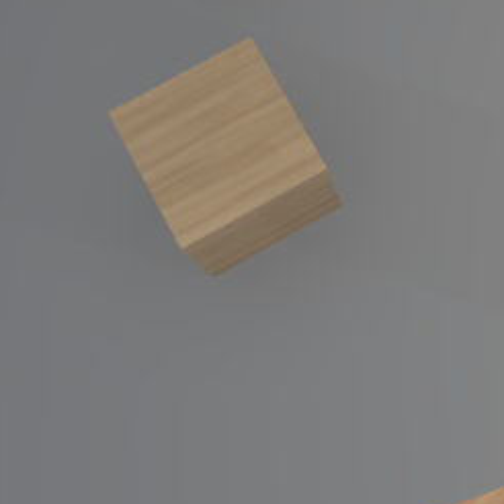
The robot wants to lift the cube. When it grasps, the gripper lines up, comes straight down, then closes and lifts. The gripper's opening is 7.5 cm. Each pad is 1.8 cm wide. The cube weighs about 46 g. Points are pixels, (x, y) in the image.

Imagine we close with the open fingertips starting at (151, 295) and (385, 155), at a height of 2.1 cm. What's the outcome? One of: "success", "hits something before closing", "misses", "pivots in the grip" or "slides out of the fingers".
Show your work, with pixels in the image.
Way in: clear.
The fingers overlap it by 2.2 cm from their tips.
Width at the pads: 4.2 cm
Once gripped, the pads press on it head-on.
Weight: about 46 g
Center of mass: (231, 162), 1.9 cm horizontally from the middle of where it's gripped
The pads can hold that.
Answer: success
